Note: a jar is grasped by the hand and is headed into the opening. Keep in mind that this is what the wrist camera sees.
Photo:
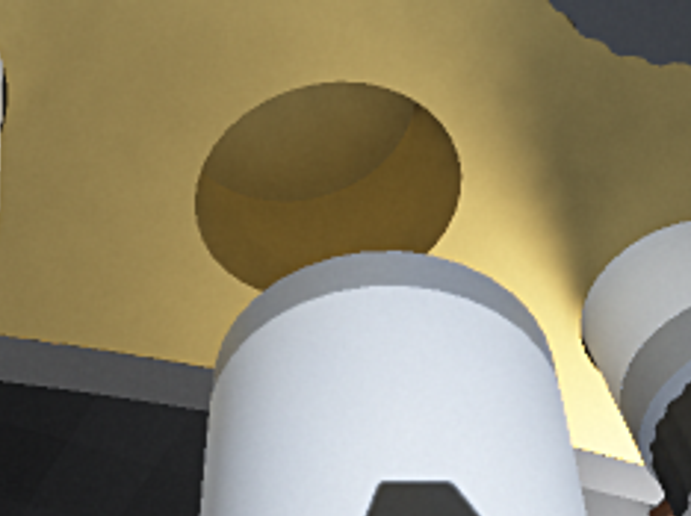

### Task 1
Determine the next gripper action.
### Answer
Swing the jar's tail end 9° right and 5° to the far side, pivoting on its leading end. Shift the jar 0.8 mm right and 7.9 mm to the far side. Then push it straight in.
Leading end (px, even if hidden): (383, 378)
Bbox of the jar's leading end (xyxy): [236, 259, 530, 481]
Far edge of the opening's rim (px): (362, 292)
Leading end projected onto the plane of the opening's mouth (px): (305, 147)
